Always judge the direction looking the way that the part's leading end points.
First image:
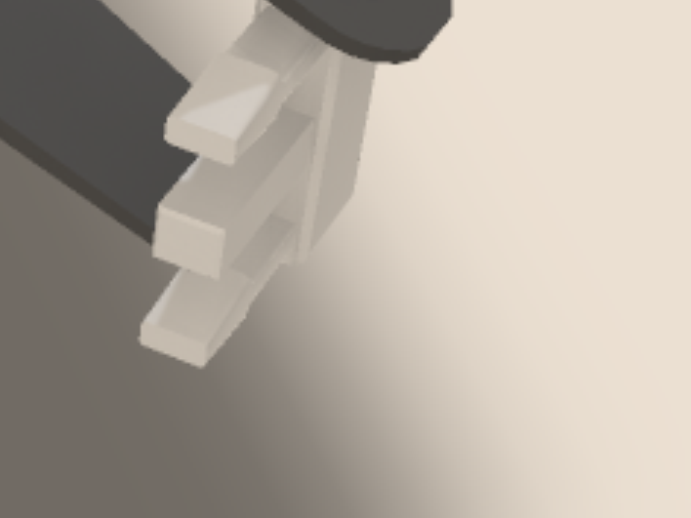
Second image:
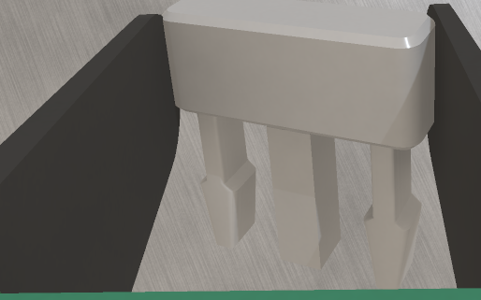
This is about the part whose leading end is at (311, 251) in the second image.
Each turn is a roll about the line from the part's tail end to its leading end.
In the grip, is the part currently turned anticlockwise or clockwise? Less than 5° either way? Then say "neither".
Clockwise

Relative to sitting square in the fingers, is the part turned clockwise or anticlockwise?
Clockwise
